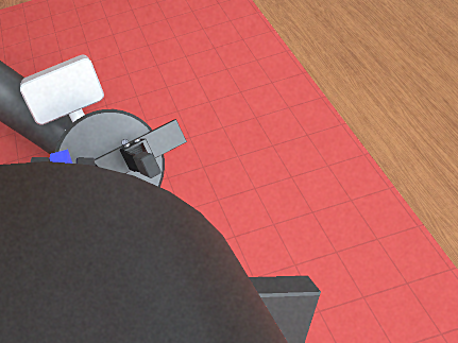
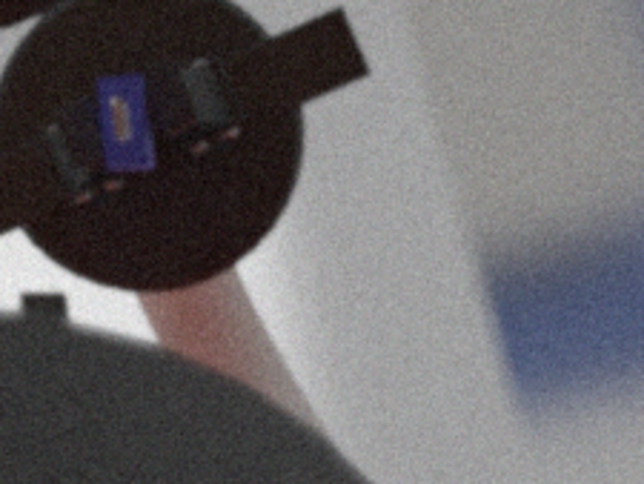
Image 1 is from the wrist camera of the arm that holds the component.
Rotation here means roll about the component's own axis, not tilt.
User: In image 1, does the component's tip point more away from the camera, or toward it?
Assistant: Away
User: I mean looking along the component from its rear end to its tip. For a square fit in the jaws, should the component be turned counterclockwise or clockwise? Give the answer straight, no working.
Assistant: Clockwise
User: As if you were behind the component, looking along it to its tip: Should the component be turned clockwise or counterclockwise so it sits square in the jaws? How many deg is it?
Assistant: Clockwise, 17 degrees
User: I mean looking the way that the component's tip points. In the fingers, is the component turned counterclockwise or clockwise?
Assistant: Counterclockwise
